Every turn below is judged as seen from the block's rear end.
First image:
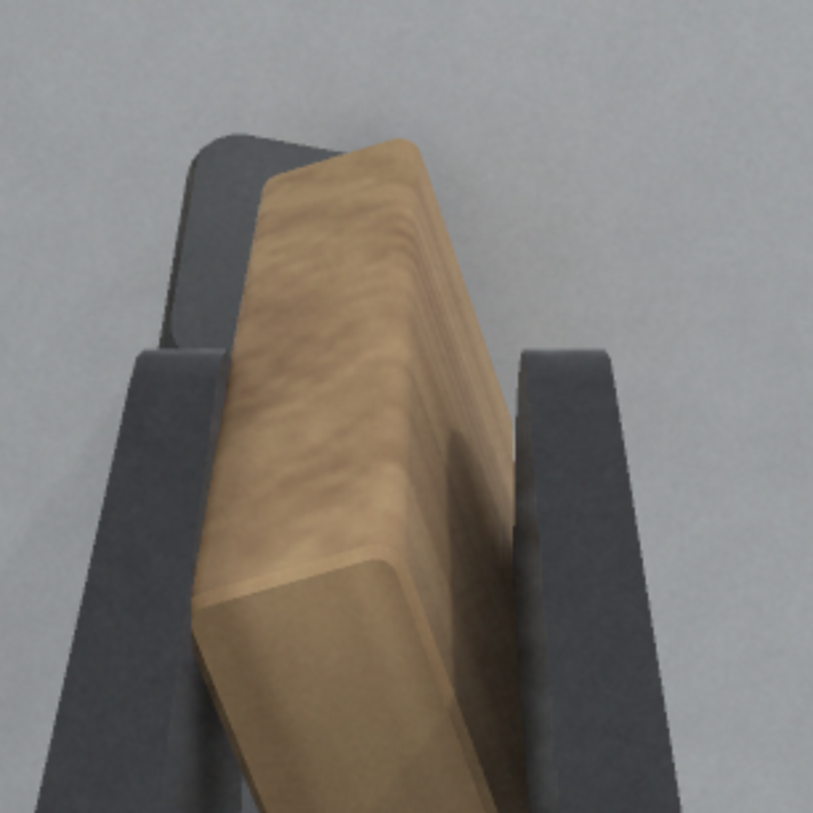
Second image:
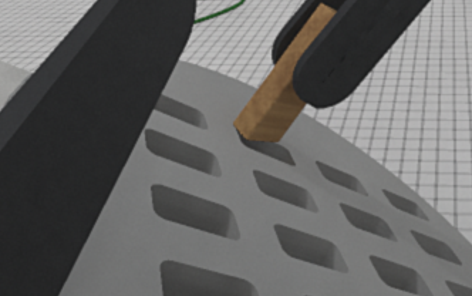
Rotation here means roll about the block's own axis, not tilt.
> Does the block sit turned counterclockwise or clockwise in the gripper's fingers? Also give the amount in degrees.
counterclockwise, 18 degrees
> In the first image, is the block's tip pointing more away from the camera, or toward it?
away
